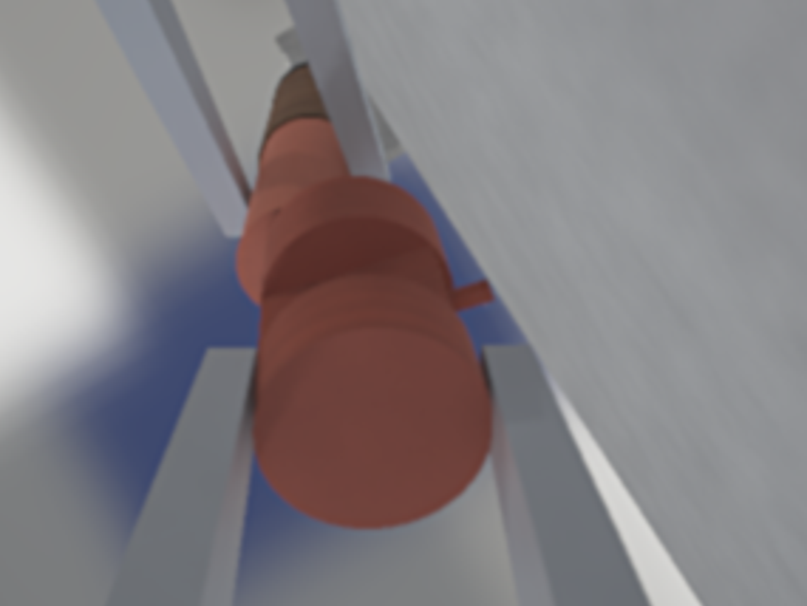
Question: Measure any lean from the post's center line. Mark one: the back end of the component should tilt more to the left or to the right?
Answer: left
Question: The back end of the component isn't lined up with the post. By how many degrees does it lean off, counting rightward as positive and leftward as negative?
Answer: +3.0°
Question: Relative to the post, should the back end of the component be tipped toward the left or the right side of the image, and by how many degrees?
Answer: Toward the left side, 3.0 degrees
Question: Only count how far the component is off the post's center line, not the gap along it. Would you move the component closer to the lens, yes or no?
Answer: No
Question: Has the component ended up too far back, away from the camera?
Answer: No
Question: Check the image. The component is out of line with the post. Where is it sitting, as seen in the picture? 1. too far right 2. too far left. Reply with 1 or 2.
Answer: 1
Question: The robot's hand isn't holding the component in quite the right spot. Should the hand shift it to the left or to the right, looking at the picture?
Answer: It should shift it to the left.
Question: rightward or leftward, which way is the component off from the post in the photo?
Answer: rightward
